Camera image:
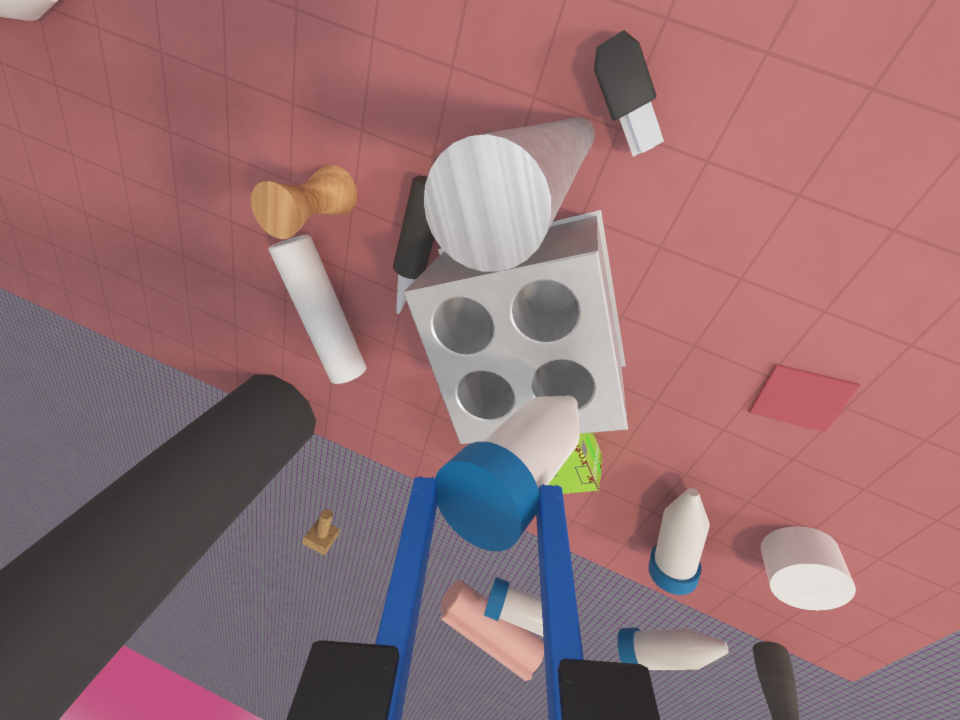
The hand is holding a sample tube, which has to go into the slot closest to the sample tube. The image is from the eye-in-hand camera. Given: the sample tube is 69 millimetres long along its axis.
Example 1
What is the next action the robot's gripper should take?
Tilt the sample tube's back end 20° to the right and 6° further from the camera, pivoting on its leading end. Shift the sample tube 4 mm to the left and 3 mm nearer to the camera. Then push it straight in.
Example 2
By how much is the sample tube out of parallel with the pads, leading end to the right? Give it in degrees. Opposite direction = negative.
29
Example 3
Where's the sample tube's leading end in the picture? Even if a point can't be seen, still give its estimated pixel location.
[570, 402]
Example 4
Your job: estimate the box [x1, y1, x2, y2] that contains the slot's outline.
[531, 360, 593, 412]
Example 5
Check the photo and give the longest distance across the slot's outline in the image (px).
62
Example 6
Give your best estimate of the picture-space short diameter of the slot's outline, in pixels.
51
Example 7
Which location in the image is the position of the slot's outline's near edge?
[564, 360]
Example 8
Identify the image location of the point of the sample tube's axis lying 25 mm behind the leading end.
[543, 432]
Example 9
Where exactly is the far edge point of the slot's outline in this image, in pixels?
[559, 412]
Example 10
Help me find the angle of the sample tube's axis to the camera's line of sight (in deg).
34
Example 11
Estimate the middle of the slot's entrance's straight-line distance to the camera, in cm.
18.4 cm
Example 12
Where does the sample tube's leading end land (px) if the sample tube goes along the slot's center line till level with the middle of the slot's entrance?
[570, 394]
